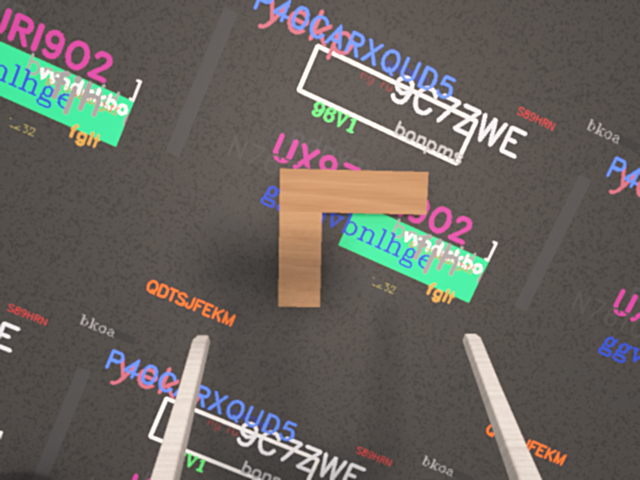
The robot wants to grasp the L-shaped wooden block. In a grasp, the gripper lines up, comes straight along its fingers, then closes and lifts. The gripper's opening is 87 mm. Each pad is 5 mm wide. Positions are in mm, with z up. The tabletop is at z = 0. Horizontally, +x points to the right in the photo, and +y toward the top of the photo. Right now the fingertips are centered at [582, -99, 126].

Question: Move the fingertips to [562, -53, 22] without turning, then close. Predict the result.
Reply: The fingers miss it, and close on air.
